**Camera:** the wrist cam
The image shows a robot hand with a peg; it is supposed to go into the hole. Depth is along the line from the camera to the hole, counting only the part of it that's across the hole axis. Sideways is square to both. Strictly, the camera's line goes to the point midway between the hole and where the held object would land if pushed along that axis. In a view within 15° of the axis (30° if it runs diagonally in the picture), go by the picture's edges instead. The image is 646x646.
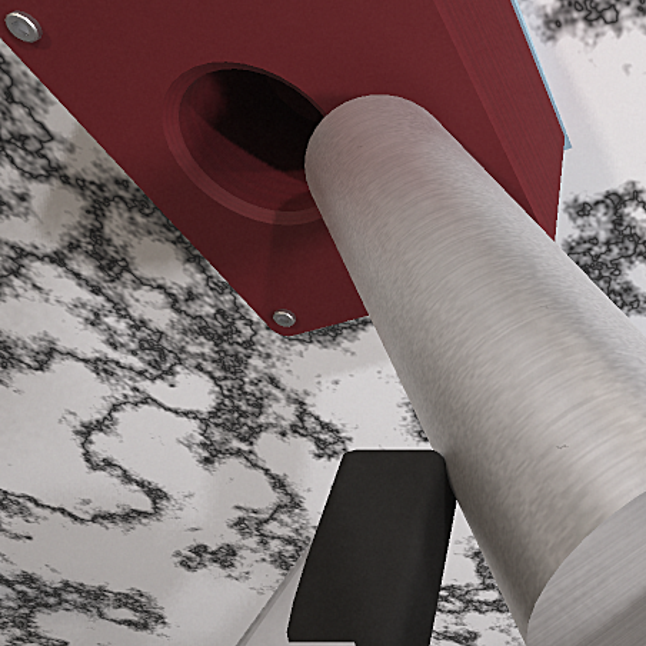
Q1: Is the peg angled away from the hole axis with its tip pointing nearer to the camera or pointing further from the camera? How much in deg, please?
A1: 23° further

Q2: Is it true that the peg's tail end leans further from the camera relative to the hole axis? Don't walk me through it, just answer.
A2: No

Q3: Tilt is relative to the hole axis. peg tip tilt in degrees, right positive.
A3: -19

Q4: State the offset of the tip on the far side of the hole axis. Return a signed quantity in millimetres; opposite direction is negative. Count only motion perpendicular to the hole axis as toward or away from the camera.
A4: -17

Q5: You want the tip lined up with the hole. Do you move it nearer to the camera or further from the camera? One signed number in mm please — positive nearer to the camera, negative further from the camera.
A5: -17
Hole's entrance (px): [258, 150]
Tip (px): [382, 168]
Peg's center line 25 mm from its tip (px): [430, 236]
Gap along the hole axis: 9 mm
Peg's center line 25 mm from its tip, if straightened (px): [338, 259]
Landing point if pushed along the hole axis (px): [395, 142]
